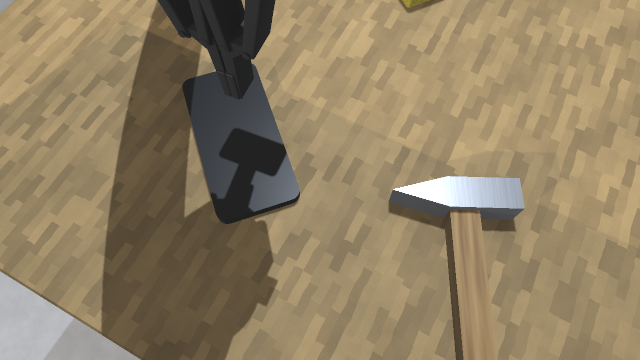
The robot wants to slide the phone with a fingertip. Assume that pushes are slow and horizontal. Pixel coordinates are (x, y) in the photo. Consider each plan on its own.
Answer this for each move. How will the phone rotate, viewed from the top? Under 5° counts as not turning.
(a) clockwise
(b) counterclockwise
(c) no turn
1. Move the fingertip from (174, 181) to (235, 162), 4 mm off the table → b
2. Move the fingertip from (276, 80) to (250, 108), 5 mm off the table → b
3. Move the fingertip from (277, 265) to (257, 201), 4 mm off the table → c
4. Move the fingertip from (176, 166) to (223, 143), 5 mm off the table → c
